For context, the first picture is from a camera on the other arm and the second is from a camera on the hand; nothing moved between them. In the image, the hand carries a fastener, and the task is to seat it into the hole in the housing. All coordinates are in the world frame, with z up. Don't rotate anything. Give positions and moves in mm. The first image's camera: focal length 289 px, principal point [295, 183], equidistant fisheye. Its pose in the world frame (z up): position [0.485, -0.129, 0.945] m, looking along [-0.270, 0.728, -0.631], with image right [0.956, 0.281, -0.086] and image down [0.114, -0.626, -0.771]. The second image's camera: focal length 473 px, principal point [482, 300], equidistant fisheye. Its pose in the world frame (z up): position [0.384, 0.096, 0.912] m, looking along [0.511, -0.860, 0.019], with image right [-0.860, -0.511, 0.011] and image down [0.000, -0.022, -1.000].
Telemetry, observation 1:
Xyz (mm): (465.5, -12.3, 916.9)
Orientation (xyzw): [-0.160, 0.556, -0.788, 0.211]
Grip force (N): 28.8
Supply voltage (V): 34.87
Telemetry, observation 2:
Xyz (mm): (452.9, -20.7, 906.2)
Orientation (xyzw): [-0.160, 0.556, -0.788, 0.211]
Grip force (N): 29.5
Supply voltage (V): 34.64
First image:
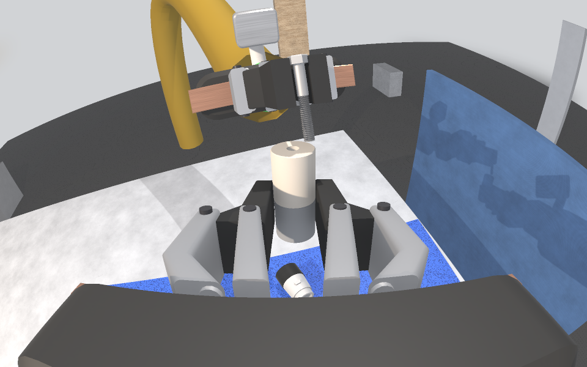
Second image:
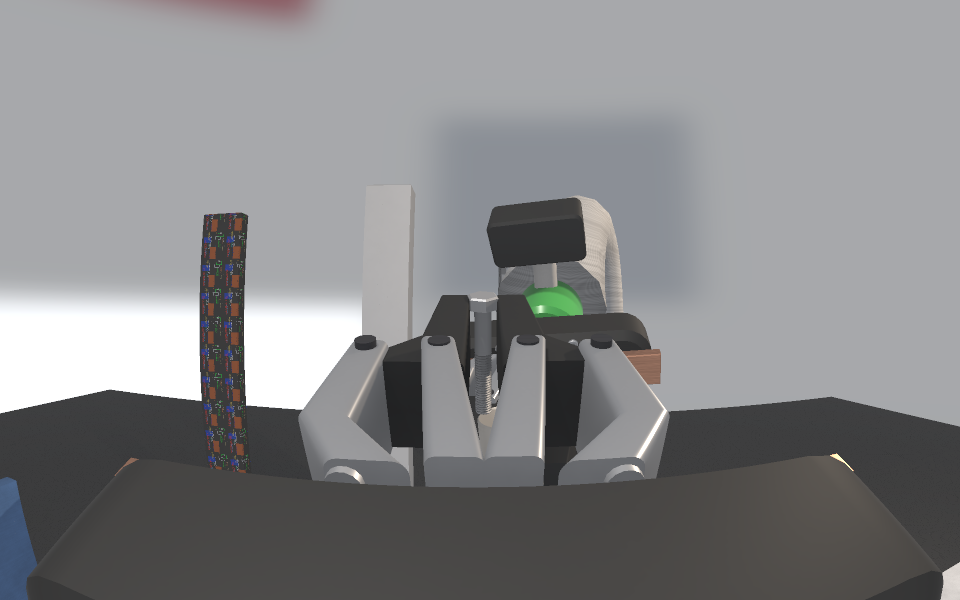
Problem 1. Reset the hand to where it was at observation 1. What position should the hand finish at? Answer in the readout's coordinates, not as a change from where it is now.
(465.5, -12.3, 916.9)
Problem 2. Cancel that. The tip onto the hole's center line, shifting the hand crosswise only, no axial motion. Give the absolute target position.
(446.6, -24.8, 907.0)
